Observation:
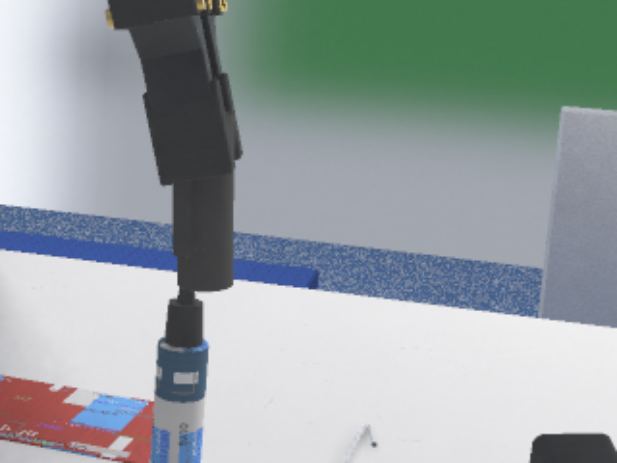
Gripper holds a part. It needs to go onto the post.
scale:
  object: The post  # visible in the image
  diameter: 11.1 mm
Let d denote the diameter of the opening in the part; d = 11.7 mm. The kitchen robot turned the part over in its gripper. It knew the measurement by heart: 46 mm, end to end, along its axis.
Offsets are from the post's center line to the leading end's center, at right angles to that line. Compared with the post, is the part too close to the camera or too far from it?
Too close
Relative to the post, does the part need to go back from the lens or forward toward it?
Back from the lens, 14.5 mm.
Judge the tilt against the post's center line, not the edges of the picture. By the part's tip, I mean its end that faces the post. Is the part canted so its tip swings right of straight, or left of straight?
Right
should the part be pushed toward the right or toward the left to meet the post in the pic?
toward the left
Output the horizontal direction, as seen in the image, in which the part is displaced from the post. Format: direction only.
right
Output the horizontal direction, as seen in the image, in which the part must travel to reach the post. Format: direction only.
left
